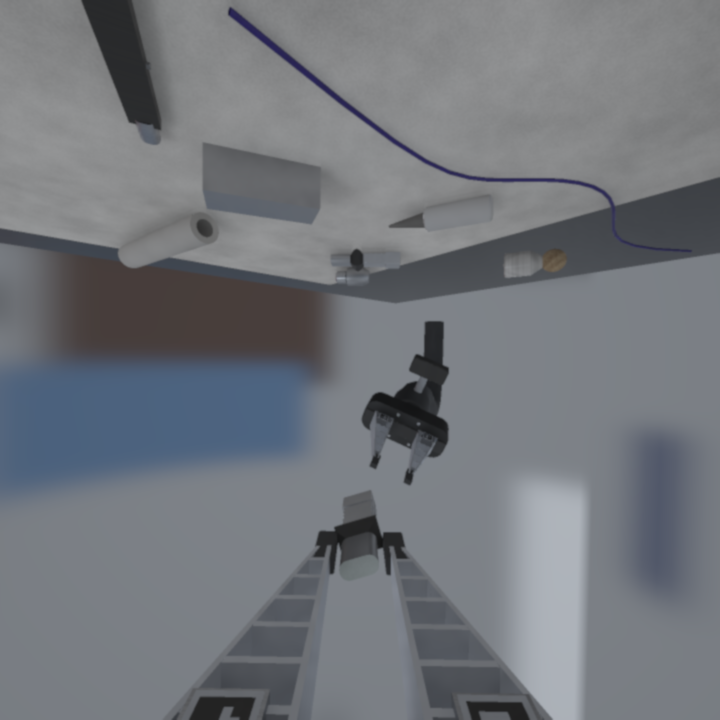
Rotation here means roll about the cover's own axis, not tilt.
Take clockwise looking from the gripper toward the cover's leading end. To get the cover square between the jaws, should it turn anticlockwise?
No

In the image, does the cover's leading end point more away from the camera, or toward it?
Away
